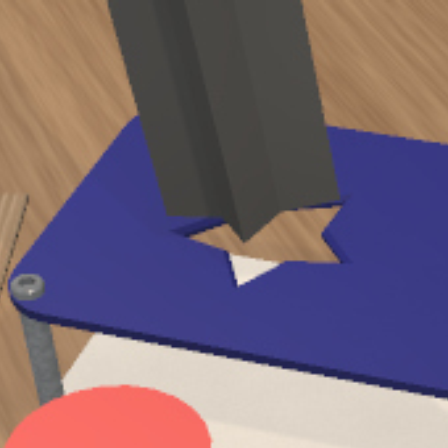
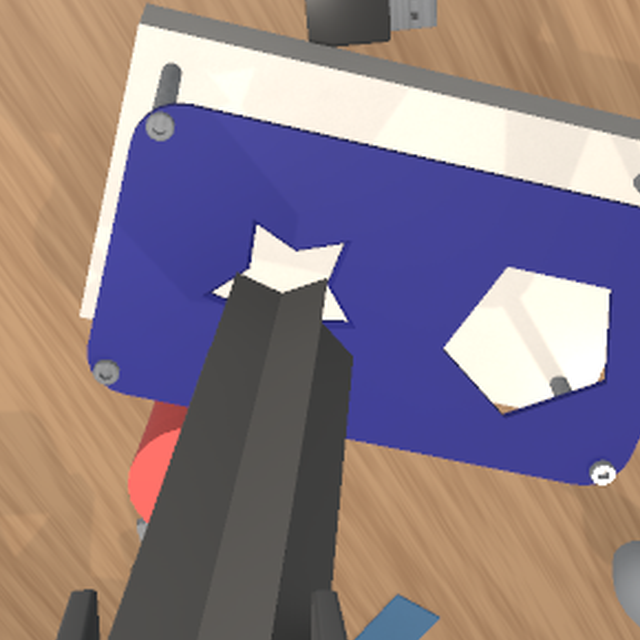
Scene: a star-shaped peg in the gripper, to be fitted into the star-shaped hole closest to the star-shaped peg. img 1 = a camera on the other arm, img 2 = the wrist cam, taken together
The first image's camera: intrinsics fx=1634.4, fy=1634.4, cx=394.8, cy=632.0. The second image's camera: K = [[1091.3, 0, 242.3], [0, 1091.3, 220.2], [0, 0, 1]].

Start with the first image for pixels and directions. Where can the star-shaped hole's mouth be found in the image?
[270, 229]
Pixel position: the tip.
[256, 192]
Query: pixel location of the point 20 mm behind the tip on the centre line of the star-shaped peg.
[232, 89]
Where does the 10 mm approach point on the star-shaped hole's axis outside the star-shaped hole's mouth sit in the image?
[266, 182]
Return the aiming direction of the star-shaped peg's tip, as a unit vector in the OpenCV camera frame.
[0.15, 0.69, 0.71]
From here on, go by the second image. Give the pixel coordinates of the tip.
[281, 330]
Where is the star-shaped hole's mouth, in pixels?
[285, 290]
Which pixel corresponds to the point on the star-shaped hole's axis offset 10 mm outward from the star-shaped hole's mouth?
[287, 311]
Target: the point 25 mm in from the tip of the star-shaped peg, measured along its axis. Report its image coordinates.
[267, 389]
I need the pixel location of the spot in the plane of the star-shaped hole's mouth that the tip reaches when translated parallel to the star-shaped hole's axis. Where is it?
[279, 307]
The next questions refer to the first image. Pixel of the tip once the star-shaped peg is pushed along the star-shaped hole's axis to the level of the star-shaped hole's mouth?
[261, 242]
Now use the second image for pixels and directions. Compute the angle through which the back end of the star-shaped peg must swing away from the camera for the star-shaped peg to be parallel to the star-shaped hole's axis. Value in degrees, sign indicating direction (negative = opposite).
3
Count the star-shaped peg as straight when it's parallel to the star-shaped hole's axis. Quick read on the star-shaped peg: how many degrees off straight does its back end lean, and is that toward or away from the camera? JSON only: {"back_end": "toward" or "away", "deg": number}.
{"back_end": "toward", "deg": 3}
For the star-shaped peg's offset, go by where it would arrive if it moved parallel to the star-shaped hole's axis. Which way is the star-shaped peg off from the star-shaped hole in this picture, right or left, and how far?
Left, 1.6 mm
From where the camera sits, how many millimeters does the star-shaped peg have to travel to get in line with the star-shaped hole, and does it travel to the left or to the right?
1.6 mm, to the right
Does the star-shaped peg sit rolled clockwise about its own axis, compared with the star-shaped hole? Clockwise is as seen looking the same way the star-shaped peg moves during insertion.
No
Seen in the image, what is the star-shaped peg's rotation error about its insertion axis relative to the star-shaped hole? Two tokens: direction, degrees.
anticlockwise 13
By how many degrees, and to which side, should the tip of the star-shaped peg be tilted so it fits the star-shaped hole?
8° to the left
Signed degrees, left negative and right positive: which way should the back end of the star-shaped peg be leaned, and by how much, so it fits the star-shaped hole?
+8°
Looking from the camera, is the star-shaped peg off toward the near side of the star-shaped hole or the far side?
Far side
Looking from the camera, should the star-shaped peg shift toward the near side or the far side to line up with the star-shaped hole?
Near side
